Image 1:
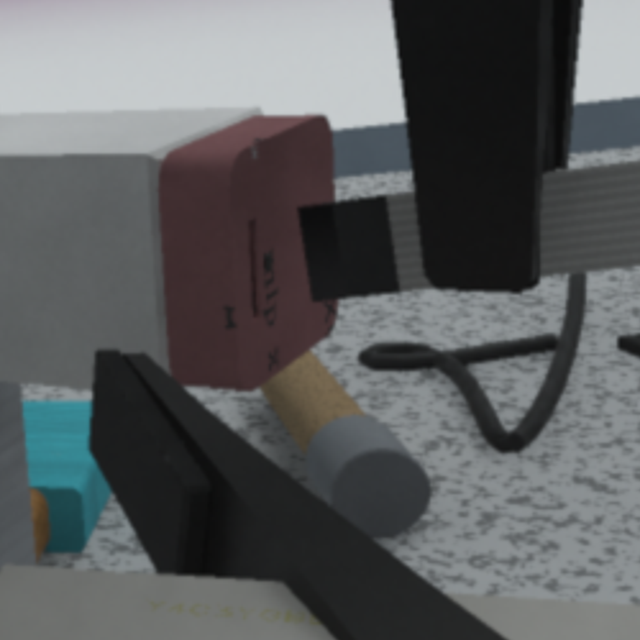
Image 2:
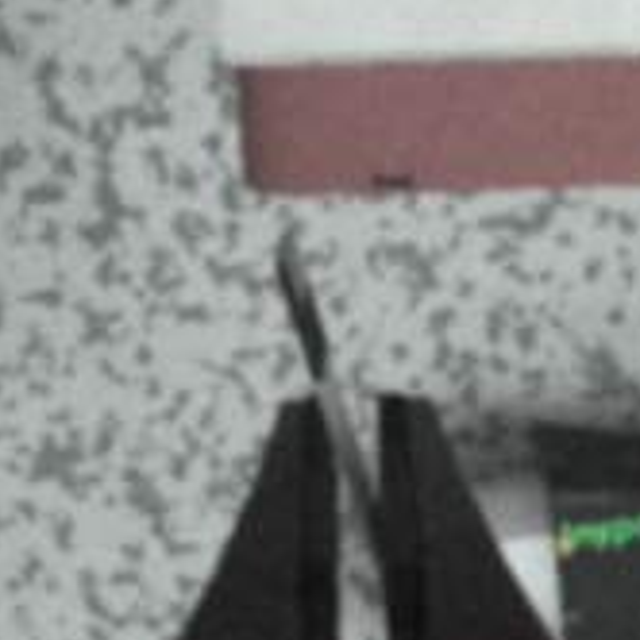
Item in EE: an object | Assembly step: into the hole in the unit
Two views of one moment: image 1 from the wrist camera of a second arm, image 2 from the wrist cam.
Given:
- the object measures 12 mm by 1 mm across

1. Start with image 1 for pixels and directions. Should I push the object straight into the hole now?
Not yet. Swing the object's tail end 10° down in the image and 13° closer to the camera, pivoting on its tip. Shift the object 0.0022 m down in the image and 0.0045 m farther from the camera. Then push it straight in.
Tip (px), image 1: x=304, y=254
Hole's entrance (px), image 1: x=254, y=270
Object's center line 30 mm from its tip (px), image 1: x=584, y=219
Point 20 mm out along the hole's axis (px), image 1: x=418, y=277
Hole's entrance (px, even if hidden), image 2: x=328, y=136
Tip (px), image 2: x=283, y=245
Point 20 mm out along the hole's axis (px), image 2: x=335, y=368
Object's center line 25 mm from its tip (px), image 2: x=373, y=528
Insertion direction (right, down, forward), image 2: [-0.03, -0.93, -0.36]
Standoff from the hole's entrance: 0.0080 m
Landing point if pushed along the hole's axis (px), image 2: x=279, y=148
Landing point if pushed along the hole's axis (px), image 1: x=241, y=252
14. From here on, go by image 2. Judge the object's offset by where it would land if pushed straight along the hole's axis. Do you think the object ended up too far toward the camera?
Yes
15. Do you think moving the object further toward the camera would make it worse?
Yes
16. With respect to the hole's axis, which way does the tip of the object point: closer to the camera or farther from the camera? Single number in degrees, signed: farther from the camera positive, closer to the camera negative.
+7
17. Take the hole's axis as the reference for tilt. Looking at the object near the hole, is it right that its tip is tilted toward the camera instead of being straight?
No
